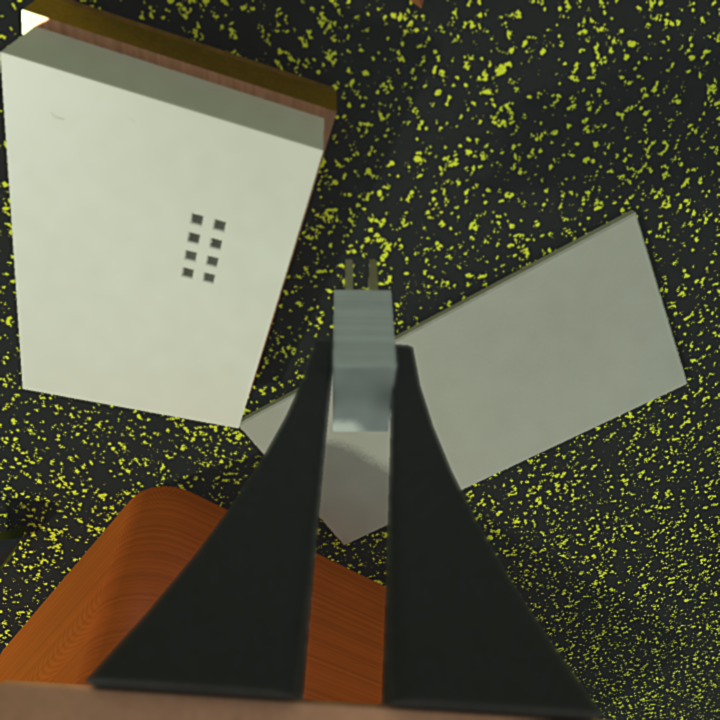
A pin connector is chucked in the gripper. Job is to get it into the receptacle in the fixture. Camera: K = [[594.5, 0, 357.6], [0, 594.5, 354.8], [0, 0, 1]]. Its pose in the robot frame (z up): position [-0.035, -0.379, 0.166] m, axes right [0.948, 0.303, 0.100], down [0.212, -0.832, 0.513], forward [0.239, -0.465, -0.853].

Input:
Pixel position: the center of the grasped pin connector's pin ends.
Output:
(359, 288)

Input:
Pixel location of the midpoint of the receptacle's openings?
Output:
(203, 250)

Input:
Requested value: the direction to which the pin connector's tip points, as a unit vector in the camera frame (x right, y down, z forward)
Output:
[-0.02, -0.77, 0.64]

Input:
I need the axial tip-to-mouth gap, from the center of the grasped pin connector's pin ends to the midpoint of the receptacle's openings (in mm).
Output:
12.9 mm

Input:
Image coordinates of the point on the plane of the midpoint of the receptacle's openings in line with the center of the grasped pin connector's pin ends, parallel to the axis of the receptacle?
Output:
(357, 255)

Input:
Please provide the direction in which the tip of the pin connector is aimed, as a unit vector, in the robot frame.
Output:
[-0.02, 0.34, -0.94]

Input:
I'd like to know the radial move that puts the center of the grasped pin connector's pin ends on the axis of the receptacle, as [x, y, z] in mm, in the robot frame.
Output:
[-35.0, -9.1, -2.1]

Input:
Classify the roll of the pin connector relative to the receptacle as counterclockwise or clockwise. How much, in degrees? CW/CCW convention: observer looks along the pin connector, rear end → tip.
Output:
Counterclockwise, 17°

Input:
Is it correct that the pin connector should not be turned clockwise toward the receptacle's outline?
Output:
No

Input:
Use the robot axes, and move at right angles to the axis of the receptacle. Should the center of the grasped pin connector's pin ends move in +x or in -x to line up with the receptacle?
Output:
-x

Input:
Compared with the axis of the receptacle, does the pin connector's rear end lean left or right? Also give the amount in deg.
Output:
0°

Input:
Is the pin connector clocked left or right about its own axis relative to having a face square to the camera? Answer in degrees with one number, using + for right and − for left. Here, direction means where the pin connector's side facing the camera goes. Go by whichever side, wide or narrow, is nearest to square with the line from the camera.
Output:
+3

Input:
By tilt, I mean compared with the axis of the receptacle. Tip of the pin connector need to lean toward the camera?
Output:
No

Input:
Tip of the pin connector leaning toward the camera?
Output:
Yes

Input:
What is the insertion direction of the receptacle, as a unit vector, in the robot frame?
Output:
[0.00, 0.22, -0.98]

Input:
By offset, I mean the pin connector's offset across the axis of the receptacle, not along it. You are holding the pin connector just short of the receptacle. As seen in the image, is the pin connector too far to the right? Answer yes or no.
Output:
Yes

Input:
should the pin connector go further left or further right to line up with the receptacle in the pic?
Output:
further left

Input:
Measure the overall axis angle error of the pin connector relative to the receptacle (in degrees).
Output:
7°
